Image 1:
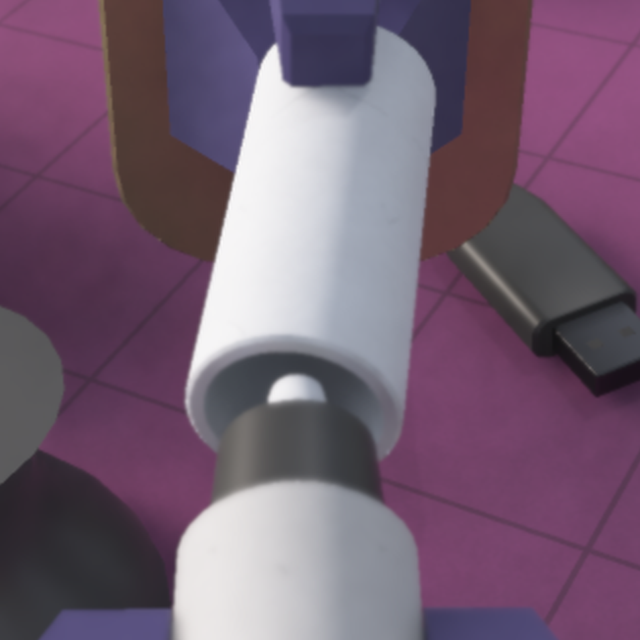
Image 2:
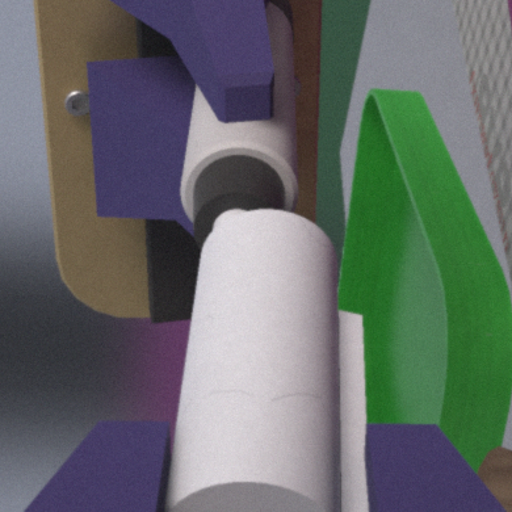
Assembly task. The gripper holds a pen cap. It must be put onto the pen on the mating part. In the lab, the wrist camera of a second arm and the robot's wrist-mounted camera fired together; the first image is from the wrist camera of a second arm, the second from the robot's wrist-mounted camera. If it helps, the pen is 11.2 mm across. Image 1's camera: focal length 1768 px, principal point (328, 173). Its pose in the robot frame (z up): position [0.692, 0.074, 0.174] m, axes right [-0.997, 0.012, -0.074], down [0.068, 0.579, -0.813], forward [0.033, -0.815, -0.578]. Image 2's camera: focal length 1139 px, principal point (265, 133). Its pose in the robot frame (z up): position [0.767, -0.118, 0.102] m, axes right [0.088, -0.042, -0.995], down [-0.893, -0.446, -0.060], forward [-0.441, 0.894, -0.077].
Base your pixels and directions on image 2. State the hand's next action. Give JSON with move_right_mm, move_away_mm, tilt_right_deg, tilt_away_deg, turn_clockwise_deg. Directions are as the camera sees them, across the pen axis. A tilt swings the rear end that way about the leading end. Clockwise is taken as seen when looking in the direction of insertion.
{"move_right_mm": -3.7, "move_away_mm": 0.4, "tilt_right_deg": 2, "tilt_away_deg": -7, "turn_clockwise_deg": 0}

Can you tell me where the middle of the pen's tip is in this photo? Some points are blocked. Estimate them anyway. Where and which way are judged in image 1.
(297, 393)

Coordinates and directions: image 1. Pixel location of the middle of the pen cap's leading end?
(293, 414)

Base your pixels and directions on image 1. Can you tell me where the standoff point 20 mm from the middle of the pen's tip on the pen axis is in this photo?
(296, 201)

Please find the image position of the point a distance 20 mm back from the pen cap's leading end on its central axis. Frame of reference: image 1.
(325, 219)

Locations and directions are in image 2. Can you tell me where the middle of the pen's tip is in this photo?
(235, 256)

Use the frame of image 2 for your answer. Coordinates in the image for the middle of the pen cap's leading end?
(269, 262)

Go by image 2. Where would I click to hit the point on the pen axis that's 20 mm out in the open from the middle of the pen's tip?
(229, 370)

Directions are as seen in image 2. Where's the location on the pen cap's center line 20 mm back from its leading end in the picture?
(259, 398)

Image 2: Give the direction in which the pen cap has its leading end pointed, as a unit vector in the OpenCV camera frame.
[0.05, -0.55, 0.83]

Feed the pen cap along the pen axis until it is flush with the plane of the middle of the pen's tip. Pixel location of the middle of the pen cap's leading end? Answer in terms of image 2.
(269, 254)

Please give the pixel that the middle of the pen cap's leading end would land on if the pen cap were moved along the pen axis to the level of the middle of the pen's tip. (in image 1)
(293, 432)

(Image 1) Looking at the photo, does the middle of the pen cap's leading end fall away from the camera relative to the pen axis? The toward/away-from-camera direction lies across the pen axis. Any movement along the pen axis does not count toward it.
yes

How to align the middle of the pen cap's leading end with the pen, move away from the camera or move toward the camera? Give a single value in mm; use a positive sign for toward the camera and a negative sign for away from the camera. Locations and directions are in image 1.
3.7
